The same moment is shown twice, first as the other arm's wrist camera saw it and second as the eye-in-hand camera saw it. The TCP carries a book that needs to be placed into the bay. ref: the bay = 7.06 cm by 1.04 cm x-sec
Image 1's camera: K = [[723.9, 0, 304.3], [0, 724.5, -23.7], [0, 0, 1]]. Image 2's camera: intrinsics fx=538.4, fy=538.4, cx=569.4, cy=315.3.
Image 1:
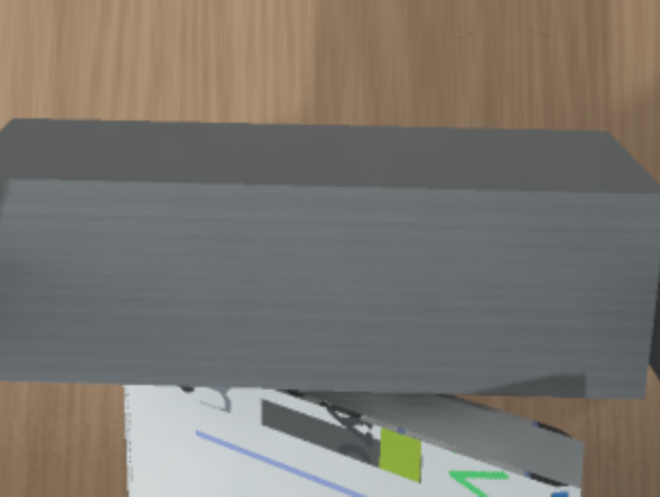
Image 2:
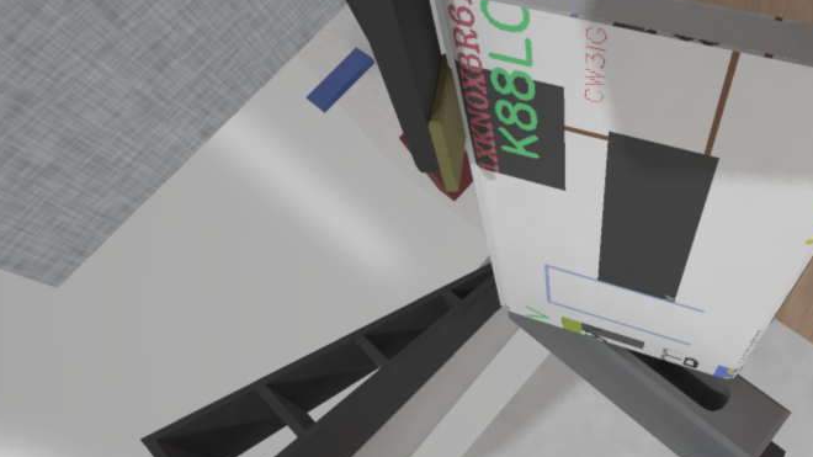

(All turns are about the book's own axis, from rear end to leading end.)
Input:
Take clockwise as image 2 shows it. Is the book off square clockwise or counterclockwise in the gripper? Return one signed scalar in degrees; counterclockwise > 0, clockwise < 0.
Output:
-20

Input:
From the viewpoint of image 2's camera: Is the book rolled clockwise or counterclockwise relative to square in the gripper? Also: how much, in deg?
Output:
Clockwise, 20°
